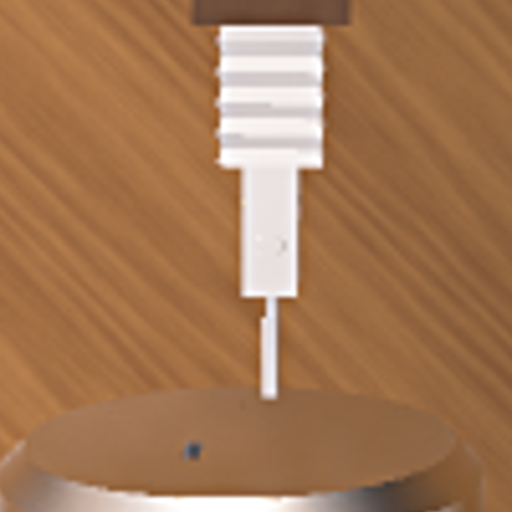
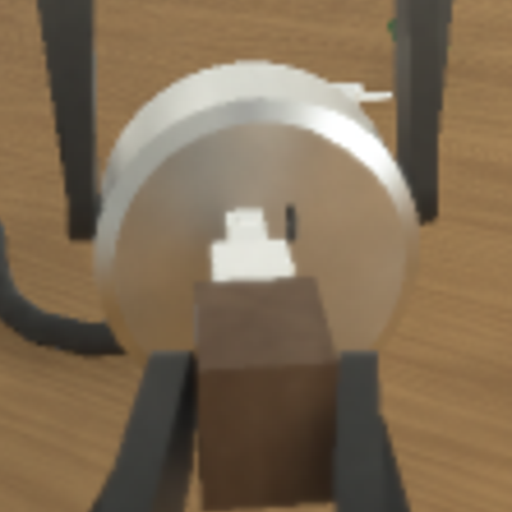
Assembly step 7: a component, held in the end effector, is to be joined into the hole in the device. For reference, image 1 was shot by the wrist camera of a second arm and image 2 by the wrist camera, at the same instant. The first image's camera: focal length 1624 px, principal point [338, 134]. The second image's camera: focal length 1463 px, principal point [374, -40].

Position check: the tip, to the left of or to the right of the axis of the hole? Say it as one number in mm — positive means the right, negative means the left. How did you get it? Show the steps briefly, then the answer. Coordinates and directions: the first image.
Tip at [272, 391], hole at [192, 451]
Gap along the axis ≈ 5.1 mm
Pushed straight in, it lands at [272, 451]
Its miss has a component of 80.1 px to the right
Scale that way ≈ 12.02 px/mm
Offset = 80.1 / 12.02 = 6.7 mm
Final answer: 6.7

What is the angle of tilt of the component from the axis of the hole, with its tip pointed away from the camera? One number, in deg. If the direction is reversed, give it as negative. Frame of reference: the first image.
0

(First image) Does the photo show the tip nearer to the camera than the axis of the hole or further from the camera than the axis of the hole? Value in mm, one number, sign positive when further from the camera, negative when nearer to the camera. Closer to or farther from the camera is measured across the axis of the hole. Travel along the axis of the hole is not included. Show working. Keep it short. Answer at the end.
The first image: tip at [272, 391], hole at [192, 451]
The second image: tip at [240, 239], hole at [290, 224]
Let g be the gap along the axis, d the offset away from the first image's camera, and s the offset to the right in the first image
s ≈ 6.7 mm
In the first image it looks 4.7 mm out along the axis: 0.96 g + 0.26 d - 0.01 s = 4.7
In the second image it looks 0.0 mm out along the axis: 0.34 g + 0.92 d - 0.17 s = 0.0
Solving: g = 5.1 mm, d = -0.7 mm
Final answer: -0.7

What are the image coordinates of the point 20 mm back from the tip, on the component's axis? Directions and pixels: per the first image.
[273, 151]

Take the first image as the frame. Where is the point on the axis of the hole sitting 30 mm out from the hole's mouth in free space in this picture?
[189, 92]

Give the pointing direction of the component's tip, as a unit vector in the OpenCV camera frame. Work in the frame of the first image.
[-0.01, 1.00, 0.07]

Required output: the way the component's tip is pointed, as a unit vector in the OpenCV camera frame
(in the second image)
[-0.14, -0.16, 0.98]

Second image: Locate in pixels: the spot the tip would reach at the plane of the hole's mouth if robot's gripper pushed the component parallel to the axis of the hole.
[238, 226]
